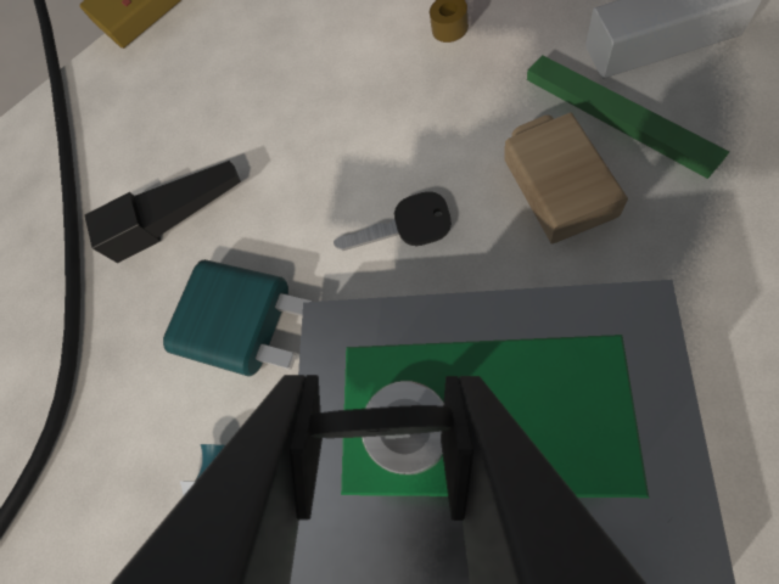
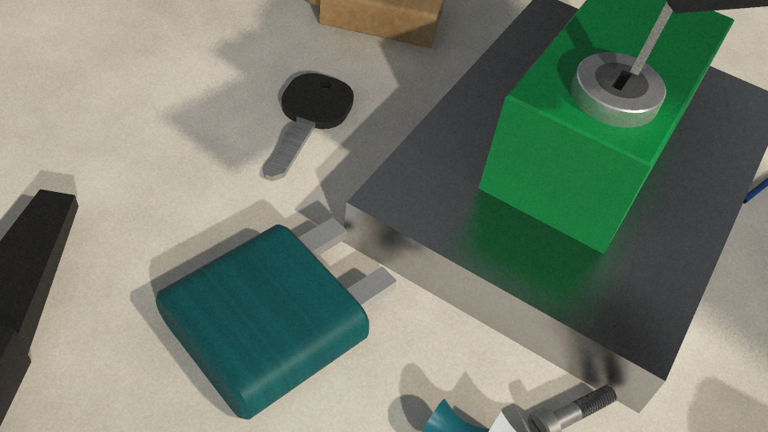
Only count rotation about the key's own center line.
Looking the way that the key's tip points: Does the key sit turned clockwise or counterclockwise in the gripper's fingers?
counterclockwise
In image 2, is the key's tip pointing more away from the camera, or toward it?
away
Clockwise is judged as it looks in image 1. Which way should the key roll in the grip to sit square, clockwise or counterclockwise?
clockwise
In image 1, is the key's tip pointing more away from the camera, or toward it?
away
